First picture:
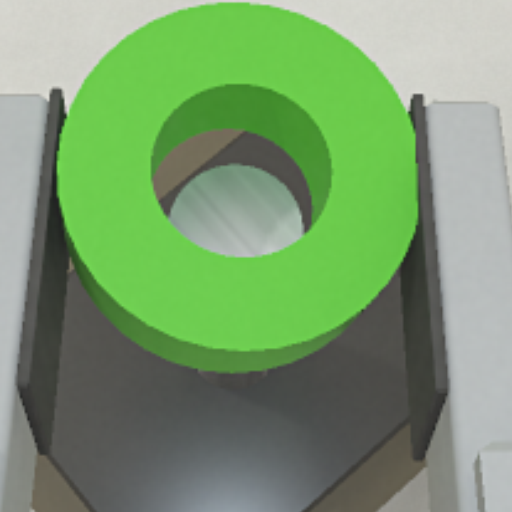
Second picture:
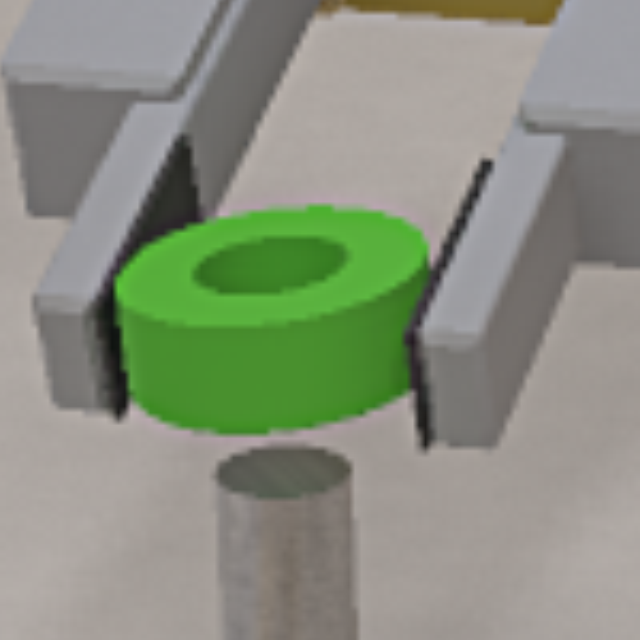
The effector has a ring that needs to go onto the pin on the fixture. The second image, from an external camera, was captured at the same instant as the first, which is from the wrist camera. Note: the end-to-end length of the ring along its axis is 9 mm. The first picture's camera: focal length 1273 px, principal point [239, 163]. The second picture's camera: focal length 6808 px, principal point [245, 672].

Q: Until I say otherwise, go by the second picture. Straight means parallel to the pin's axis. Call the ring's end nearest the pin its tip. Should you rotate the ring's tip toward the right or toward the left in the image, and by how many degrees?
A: Toward the left, 5.1°
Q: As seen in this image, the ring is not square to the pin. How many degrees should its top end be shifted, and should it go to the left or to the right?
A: 5.1 degrees, to the right
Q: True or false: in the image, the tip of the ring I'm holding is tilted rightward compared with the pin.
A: True
